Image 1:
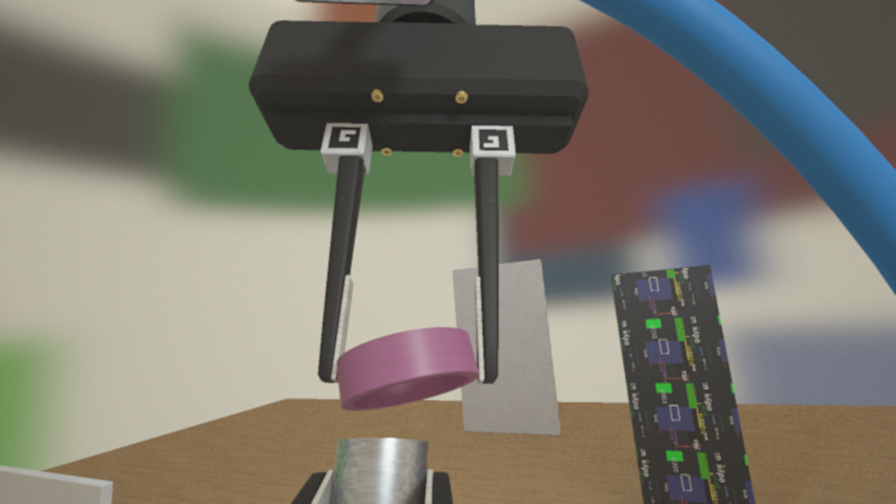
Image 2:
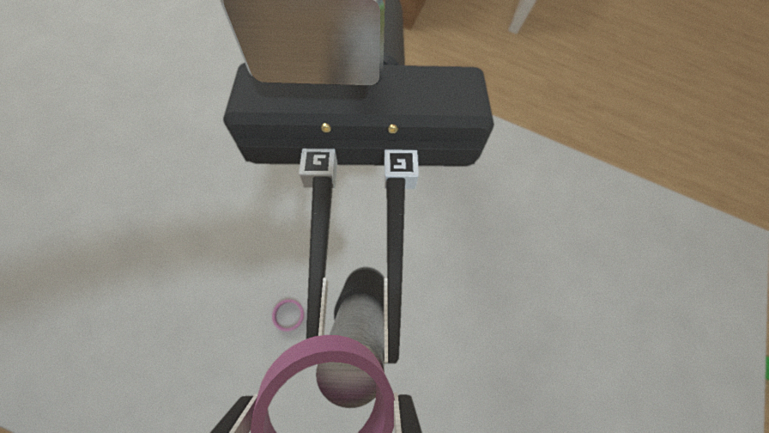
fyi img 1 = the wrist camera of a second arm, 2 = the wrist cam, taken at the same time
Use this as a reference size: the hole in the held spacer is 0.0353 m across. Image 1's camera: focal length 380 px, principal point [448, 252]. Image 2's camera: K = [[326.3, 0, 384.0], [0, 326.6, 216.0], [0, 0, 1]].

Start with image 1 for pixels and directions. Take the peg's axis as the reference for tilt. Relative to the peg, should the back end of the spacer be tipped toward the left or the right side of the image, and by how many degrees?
Toward the right side, 14 degrees

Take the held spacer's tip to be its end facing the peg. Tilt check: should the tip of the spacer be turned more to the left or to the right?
left

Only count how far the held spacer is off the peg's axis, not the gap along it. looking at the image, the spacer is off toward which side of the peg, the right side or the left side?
the right side

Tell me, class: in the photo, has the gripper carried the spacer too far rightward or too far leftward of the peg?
It has carried it too far rightward.

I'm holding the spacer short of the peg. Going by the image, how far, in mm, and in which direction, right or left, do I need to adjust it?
7.3 mm, left
